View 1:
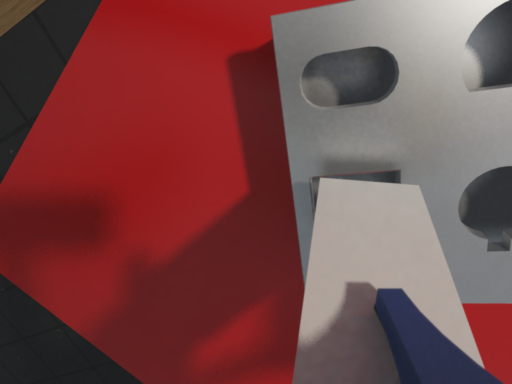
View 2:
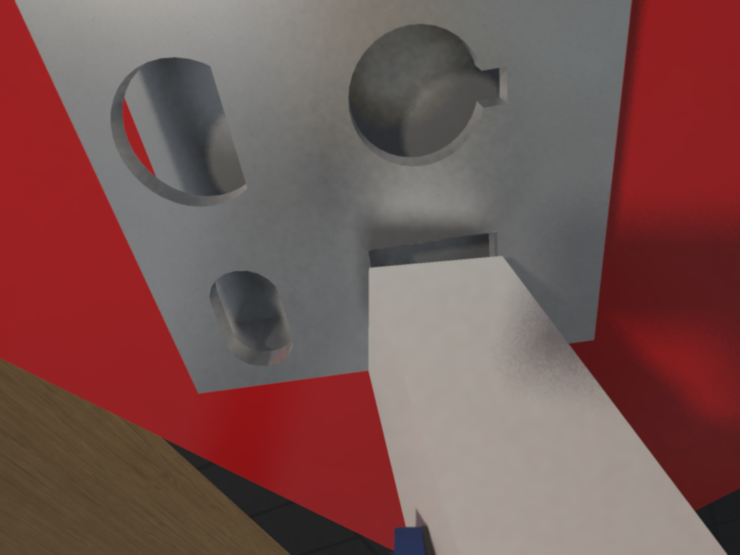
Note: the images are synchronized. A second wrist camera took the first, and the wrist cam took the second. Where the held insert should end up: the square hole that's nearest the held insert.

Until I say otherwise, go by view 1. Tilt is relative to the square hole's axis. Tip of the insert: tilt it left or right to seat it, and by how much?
Left by 4°
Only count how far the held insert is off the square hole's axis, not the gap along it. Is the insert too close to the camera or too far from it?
Too close
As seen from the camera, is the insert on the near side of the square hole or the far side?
near
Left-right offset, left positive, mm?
-2.4 mm
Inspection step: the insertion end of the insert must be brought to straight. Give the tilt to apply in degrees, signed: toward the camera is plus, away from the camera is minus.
-7°
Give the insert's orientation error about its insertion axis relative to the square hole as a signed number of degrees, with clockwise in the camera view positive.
9°
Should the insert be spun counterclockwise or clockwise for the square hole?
Counterclockwise
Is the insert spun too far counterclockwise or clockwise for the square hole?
Clockwise
